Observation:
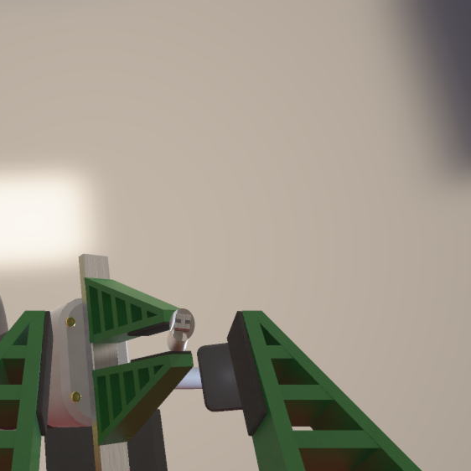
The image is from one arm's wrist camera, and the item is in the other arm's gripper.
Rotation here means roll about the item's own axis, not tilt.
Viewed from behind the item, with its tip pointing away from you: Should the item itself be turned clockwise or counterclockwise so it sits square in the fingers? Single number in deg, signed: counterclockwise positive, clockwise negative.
-13

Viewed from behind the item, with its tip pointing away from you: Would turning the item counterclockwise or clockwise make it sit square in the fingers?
Clockwise

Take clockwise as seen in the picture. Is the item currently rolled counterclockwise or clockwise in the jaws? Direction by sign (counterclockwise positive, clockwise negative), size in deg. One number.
-13

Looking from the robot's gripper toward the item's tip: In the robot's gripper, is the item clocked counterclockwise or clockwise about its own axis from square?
Counterclockwise
